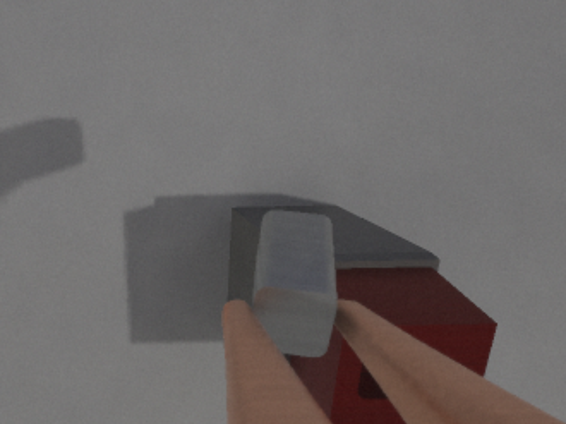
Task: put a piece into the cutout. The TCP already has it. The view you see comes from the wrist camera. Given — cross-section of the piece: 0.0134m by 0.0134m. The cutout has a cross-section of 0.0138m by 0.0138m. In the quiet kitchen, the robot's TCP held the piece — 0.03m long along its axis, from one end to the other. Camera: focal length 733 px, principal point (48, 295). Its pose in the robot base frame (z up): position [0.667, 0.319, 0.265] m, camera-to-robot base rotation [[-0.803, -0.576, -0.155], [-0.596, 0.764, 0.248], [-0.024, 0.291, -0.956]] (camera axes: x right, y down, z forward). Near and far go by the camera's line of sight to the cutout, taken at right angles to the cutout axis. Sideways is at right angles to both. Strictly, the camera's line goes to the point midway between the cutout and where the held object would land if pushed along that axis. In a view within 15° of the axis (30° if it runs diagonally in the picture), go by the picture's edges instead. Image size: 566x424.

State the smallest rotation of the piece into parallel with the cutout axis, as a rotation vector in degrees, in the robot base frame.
[15, -7, 2]
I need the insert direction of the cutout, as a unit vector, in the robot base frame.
[0.09, -0.11, -0.99]
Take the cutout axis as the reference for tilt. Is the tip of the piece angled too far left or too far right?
Too far right
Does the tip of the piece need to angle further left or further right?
Further left
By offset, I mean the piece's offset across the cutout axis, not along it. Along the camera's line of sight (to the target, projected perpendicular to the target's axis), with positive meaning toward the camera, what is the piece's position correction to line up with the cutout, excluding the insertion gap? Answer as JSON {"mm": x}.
{"mm": -43.9}
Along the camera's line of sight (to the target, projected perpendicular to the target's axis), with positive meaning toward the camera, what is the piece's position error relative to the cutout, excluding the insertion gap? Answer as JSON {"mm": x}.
{"mm": 43.9}
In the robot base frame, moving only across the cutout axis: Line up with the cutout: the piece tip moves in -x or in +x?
-x
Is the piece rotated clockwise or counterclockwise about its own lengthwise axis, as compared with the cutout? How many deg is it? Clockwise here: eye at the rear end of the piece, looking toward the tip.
2° clockwise
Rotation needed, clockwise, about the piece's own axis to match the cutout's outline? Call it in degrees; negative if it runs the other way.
-2
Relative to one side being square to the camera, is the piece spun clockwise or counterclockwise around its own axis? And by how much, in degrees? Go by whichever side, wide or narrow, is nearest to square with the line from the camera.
8° clockwise
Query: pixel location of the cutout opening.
(390, 373)
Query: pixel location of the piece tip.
(293, 241)
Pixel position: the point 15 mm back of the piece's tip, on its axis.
(292, 278)
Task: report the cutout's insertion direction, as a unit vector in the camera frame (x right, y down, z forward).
[0.02, -0.42, 0.91]
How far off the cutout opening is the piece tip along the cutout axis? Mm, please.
4.0 mm
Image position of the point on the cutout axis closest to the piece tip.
(397, 382)
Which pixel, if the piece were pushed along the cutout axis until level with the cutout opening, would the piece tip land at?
(287, 234)
